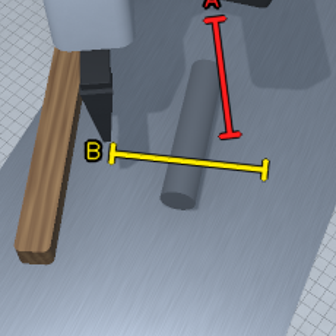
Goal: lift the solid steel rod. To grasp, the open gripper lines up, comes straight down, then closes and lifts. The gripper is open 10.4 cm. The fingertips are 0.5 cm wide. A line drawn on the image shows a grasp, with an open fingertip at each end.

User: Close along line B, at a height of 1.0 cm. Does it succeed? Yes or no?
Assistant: Yes
